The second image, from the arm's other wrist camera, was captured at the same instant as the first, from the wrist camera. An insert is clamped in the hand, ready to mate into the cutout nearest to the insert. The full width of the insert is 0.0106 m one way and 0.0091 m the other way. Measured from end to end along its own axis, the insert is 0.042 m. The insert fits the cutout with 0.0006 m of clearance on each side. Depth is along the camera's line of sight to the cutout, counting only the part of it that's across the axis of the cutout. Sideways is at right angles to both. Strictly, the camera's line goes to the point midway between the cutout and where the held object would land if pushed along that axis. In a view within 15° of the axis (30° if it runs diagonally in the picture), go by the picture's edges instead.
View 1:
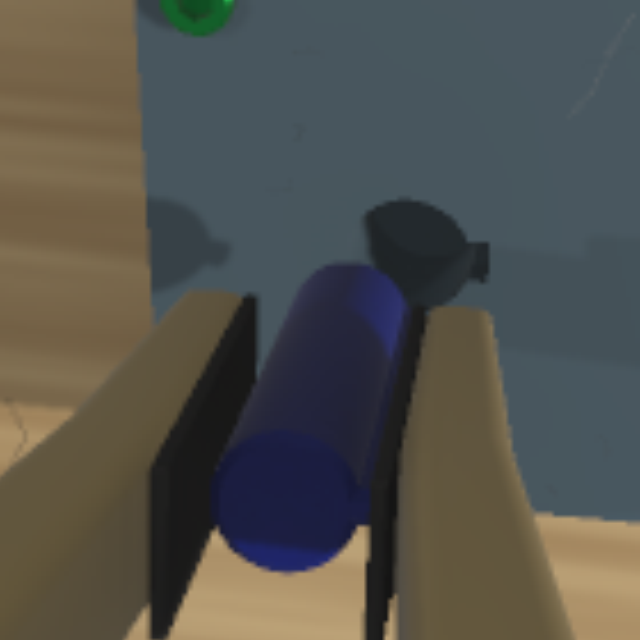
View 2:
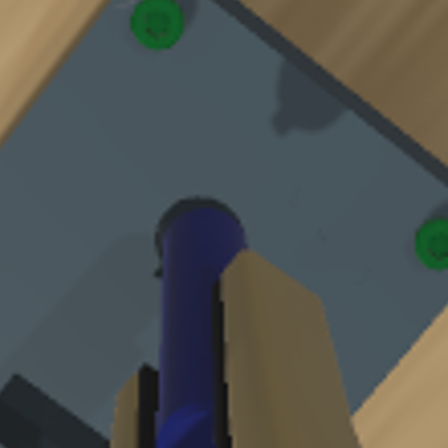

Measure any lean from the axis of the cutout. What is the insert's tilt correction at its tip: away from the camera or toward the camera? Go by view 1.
The tip needs 12° toward the camera.
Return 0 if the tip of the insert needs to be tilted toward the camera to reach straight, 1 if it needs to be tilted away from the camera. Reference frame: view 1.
0
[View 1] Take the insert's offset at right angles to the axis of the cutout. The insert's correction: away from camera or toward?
Toward the camera.
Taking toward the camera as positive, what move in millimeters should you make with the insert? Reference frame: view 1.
1.3 mm
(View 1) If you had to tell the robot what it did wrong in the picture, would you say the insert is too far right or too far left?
I'd say it's too far left.
